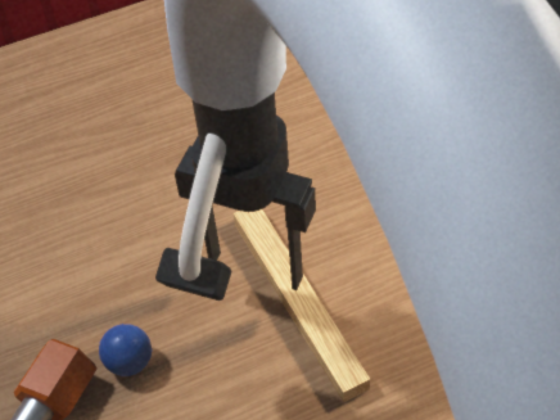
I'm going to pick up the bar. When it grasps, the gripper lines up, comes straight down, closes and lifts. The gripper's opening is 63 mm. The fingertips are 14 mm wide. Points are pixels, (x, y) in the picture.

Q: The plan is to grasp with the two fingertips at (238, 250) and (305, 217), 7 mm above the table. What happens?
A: It's held firmly, and lifts cleanly.
